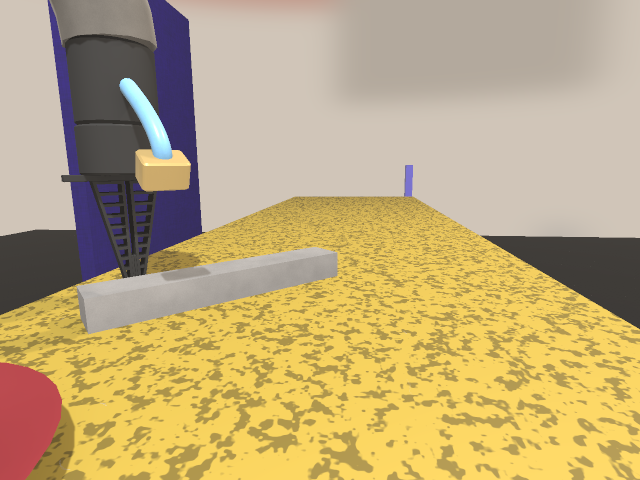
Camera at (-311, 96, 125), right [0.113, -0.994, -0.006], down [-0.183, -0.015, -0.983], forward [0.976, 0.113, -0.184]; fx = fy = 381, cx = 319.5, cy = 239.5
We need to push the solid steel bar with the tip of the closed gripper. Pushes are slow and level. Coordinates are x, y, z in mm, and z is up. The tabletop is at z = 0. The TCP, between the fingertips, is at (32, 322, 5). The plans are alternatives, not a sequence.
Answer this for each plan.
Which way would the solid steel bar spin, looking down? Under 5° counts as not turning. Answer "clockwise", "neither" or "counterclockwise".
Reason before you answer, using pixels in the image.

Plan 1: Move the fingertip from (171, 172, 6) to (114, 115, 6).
Center of mass: (228, 280)
Path: (304, 261) to (346, 273)
Looking along the push, its line passes 128 mm left of the center of mass.
Pushing on the left turns it clockwise.
Answer: clockwise

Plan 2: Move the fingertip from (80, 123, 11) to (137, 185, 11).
Center of mass: (228, 280)
Path: (337, 278) to (289, 263)
Looking along the push, its line passes 95 mm right of the center of mass.
Pushing on the right turns it counterclockwise.
Answer: counterclockwise

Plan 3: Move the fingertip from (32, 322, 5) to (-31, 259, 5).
Center of mass: (228, 280)
Path: (135, 291) to (163, 318)
Looking along the push, its line passes 77 mm right of the center of mass.
Pushing on the right turns it counterclockwise.
Answer: counterclockwise

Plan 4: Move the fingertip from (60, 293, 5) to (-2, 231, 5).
Center of mass: (228, 280)
Path: (176, 284) to (209, 307)
Looking along the push, its line passes 37 mm right of the center of mass.
Pushing on the right turns it counterclockwise.
Answer: counterclockwise

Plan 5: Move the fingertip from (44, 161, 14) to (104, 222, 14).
Center of mass: (228, 280)
Path: (295, 283) to (253, 267)
Looking along the push, its line passes 45 mm right of the center of mass.
Pushing on the right turns it counterclockwise.
Answer: counterclockwise
